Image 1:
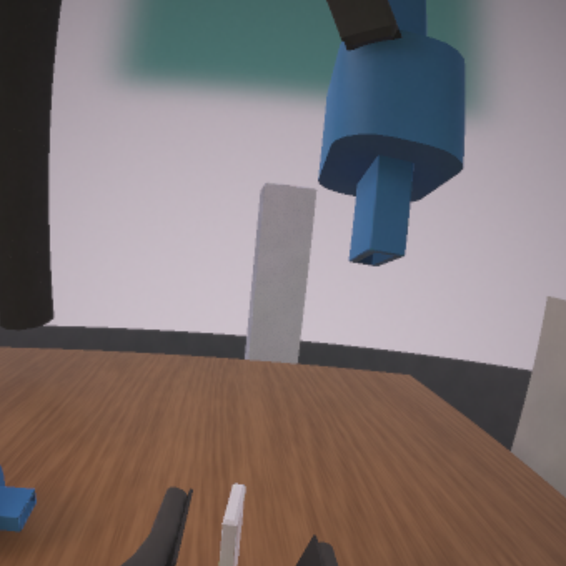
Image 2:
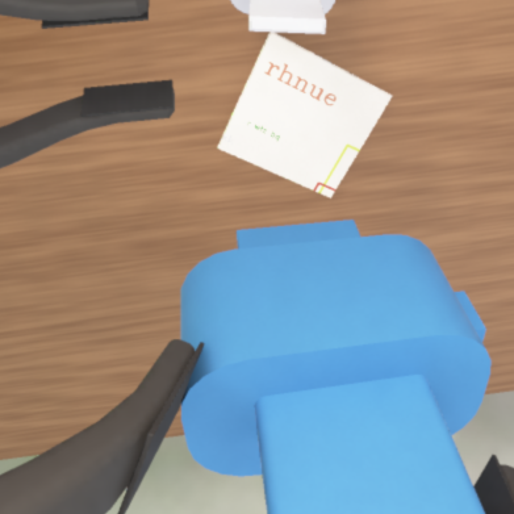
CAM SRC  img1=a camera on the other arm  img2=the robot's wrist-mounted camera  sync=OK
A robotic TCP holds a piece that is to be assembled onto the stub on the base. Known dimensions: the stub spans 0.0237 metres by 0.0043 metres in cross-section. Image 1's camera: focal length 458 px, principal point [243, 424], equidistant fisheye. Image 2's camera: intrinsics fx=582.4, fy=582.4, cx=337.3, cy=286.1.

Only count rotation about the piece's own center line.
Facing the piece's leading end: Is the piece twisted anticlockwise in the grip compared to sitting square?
no

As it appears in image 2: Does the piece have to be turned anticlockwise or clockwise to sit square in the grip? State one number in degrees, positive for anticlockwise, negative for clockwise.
-21

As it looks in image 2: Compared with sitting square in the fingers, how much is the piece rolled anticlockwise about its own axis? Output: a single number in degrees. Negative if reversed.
21

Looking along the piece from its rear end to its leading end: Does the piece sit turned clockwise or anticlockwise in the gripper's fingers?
anticlockwise
